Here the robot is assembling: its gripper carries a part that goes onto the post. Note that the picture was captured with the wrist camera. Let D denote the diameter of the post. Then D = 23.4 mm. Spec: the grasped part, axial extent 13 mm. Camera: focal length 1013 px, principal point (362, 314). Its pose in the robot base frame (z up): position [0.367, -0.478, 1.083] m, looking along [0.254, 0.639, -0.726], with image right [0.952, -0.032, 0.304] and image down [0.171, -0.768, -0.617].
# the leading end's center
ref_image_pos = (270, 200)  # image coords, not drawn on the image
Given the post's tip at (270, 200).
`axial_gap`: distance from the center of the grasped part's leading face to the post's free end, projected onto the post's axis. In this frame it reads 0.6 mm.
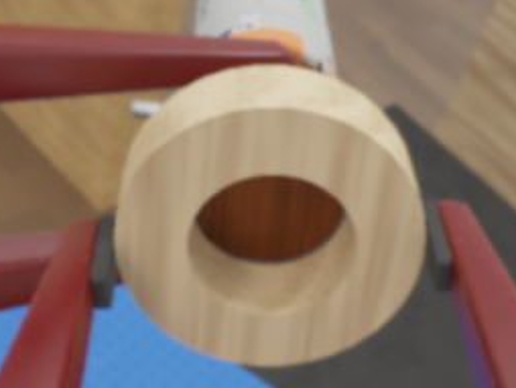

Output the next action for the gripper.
It's lined up and straight, so slide it straight on.

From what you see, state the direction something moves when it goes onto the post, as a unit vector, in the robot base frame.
[0.00, 0.98, -0.22]

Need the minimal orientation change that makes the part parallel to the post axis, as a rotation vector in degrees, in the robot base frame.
[0, 0, 0]

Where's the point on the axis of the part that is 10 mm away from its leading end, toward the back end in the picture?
(272, 236)

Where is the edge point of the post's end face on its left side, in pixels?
(194, 203)

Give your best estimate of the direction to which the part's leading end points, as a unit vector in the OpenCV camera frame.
[-0.10, -0.61, 0.78]

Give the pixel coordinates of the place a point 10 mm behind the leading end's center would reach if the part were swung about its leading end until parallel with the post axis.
(271, 236)

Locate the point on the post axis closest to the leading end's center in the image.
(270, 202)

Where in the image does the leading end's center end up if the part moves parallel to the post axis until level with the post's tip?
(270, 198)
